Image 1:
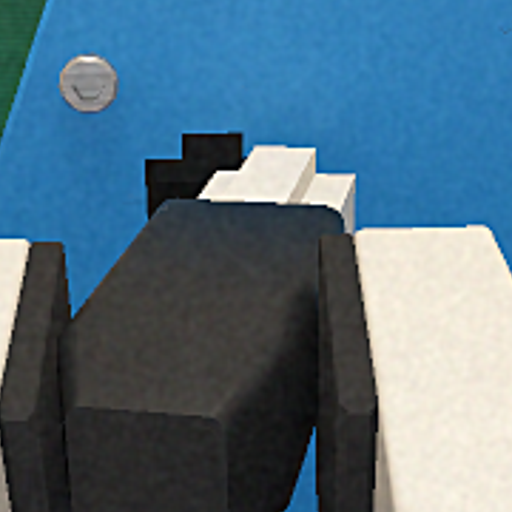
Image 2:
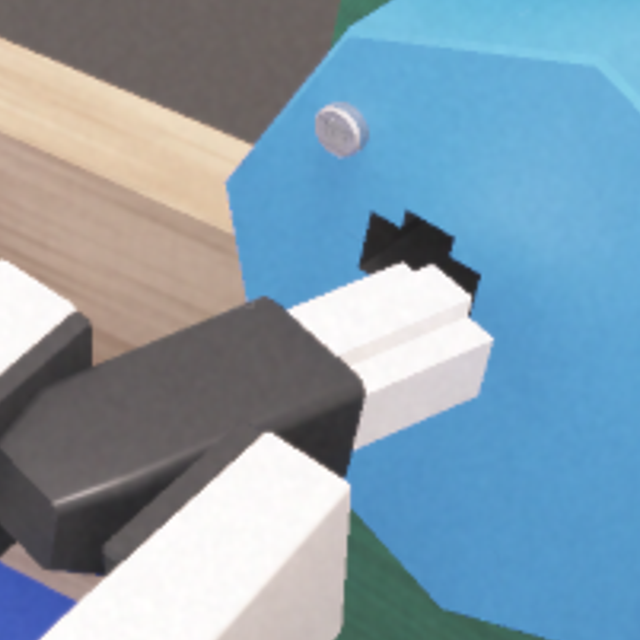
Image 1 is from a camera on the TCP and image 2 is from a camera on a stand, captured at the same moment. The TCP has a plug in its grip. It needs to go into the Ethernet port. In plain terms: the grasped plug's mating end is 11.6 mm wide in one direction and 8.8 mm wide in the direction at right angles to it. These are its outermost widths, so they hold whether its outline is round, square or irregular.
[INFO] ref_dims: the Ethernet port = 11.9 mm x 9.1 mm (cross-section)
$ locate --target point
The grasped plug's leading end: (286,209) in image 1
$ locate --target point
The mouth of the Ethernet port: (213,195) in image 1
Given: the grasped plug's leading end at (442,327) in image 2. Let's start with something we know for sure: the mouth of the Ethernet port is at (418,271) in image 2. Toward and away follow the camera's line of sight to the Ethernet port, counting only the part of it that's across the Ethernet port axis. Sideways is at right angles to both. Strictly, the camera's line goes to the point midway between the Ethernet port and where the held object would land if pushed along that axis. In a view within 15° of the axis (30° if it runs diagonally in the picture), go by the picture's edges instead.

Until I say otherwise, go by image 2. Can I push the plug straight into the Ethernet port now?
No. Tilt the plug's tail end 11° down in the image and 6° towards the camera, pivoting on its leading end. Move the plug 5.3 mm up in the image and 3.3 mm away from the camera. Then slide it straight in.
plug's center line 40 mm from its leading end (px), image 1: (169,431)
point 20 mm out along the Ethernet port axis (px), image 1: (211,280)
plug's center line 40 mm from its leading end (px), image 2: (70,486)
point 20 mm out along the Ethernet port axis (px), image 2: (275,371)
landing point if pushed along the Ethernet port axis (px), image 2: (476,303)
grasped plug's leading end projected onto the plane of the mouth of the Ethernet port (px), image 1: (284,191)
